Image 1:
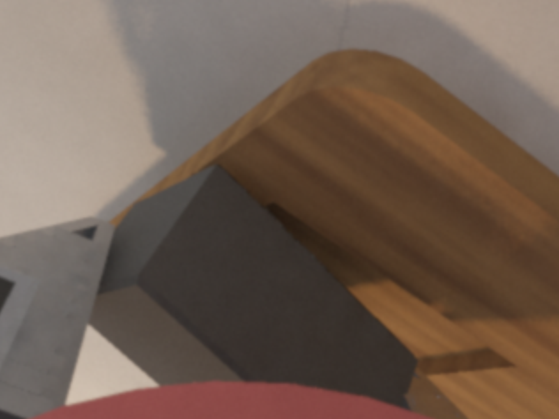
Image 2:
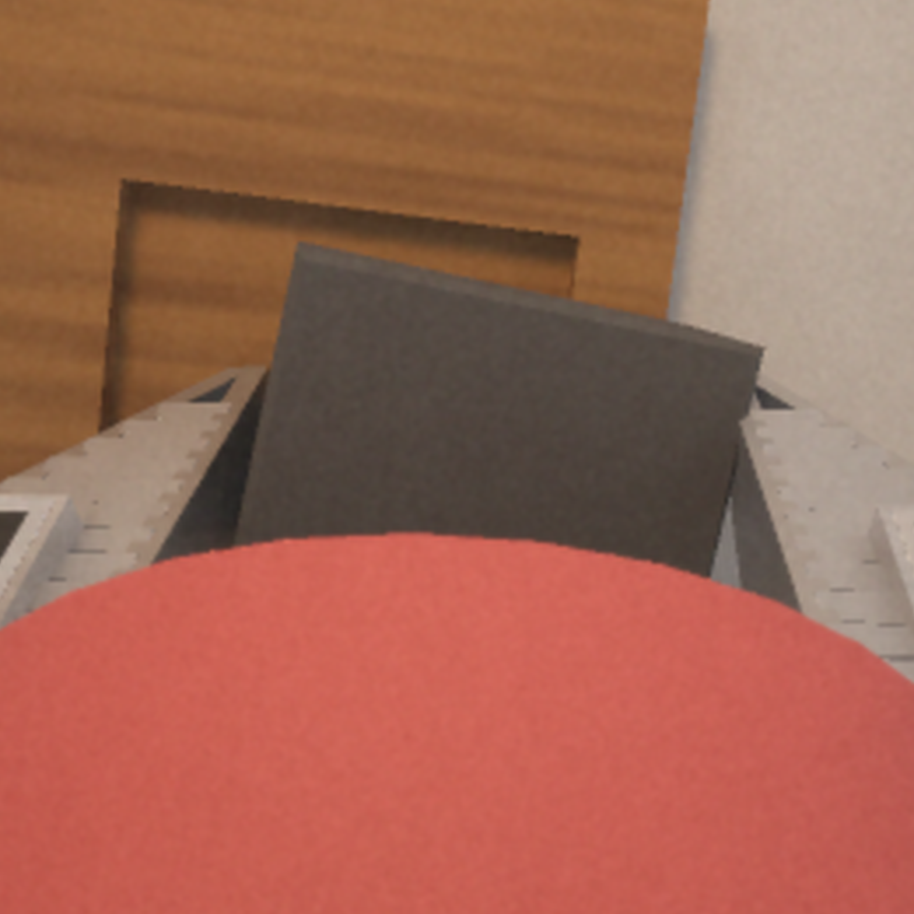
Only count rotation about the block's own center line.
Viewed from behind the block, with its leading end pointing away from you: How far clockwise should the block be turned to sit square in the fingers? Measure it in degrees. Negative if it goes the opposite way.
-12
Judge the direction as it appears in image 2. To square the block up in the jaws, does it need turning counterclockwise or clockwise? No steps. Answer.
Counterclockwise
